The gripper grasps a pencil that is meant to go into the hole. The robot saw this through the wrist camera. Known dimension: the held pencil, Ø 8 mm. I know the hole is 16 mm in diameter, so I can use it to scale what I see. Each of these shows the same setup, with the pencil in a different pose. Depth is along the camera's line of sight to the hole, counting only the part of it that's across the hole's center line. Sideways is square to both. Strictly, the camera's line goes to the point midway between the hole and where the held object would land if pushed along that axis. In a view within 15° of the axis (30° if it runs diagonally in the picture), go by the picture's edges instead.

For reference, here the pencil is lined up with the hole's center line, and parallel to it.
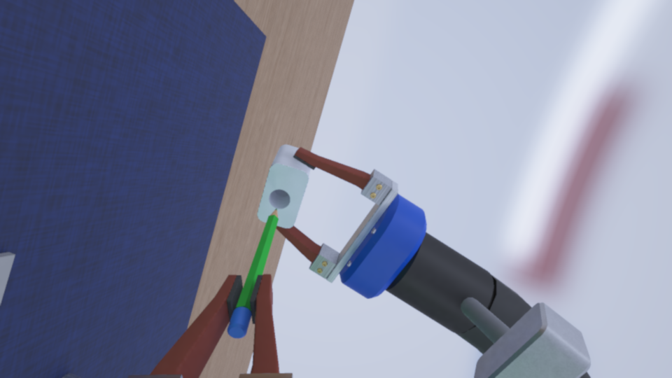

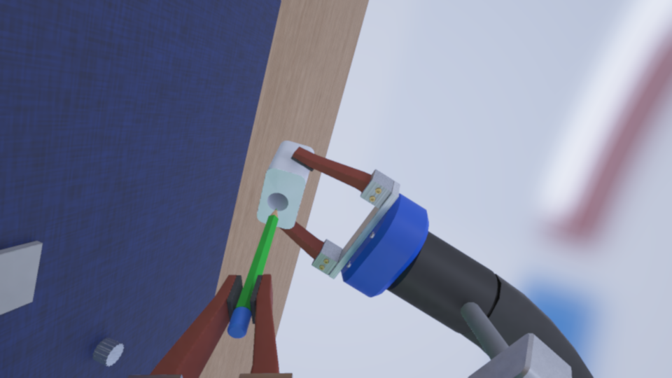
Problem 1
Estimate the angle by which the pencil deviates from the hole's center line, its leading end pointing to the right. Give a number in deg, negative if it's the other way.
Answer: -1
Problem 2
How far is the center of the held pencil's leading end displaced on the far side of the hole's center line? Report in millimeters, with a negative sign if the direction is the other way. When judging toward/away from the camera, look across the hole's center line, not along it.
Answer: -4
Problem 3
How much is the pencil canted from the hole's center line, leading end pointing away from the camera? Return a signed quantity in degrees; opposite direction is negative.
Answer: 8
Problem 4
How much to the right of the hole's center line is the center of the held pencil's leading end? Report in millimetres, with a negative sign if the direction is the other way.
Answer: 1
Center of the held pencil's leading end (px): (276, 208)

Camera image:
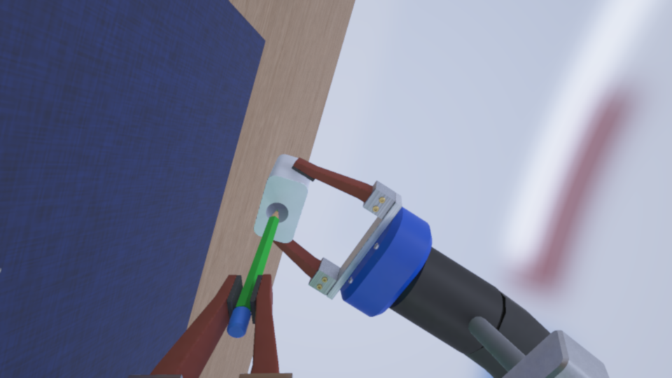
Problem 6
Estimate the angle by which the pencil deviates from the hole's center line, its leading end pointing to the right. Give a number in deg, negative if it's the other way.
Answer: 0
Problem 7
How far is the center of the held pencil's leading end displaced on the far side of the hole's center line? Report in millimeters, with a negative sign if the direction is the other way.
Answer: -2
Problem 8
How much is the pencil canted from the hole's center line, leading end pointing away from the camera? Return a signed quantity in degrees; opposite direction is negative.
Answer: 0
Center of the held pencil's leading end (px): (277, 210)

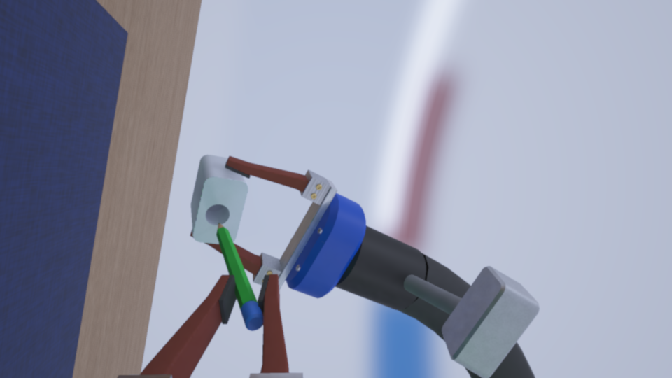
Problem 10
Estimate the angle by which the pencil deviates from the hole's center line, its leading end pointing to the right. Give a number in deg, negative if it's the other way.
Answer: -3
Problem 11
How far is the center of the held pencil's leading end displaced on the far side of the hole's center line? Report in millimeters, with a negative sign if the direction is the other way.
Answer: 6
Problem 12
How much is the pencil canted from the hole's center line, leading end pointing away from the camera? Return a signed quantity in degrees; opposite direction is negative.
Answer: 5
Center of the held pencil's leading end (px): (218, 223)

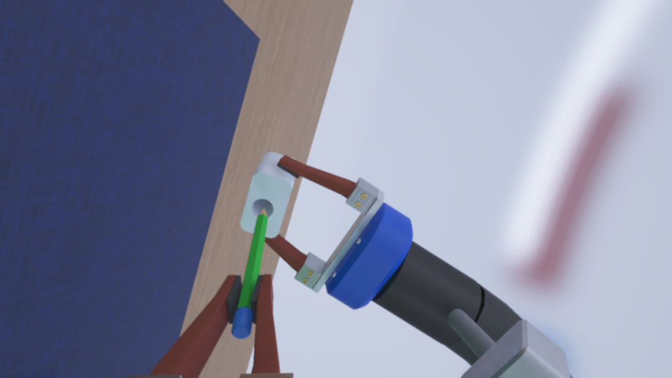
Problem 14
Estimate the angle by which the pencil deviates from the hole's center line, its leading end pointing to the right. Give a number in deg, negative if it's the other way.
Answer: -5
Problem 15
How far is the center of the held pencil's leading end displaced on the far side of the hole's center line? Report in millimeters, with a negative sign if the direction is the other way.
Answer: -6
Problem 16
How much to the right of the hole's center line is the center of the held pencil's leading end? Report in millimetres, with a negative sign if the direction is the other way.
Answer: 1
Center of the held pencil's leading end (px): (264, 207)

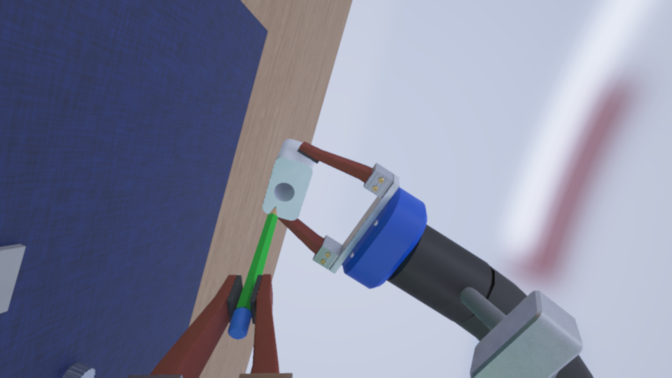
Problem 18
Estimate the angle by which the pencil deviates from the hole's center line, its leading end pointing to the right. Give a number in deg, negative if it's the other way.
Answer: 0
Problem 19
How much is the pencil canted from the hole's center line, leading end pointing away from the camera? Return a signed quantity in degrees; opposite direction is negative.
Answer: 0
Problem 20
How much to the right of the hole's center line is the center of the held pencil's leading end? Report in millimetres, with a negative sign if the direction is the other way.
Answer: -3
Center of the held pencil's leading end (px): (275, 206)
